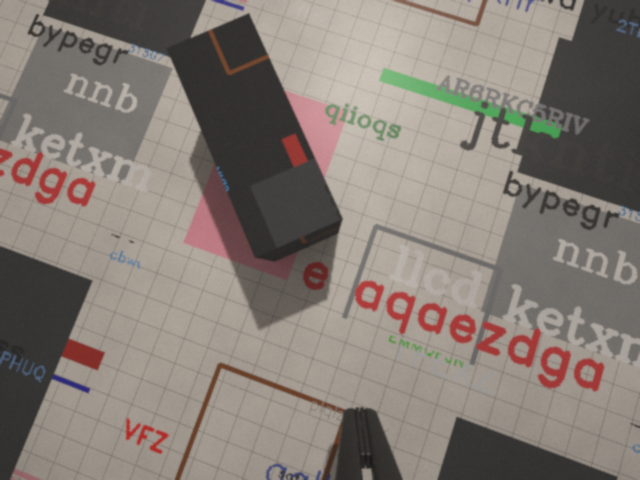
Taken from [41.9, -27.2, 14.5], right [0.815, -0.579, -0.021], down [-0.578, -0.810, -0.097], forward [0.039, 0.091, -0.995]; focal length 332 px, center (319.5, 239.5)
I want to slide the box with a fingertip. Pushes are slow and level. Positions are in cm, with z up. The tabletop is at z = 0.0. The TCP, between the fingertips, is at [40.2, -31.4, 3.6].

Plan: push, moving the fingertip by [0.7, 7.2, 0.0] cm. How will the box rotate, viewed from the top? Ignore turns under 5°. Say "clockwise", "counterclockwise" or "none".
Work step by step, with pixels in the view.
The push goes from [359, 413] to [249, 216].
In the view, it goes mostly up.
The center of mass is at [263, 153]. Projected to the push's height, it's at [255, 137].
The push's line passes left of the center of mass.
Pushing up, left of the center of mass, turns it clockwise.
Answer: clockwise
